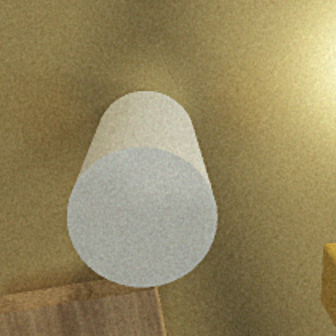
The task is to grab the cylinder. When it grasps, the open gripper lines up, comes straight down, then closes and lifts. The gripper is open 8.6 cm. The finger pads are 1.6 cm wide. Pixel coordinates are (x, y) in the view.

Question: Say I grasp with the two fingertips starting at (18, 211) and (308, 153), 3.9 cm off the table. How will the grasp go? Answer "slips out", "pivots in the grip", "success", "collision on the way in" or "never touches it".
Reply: success
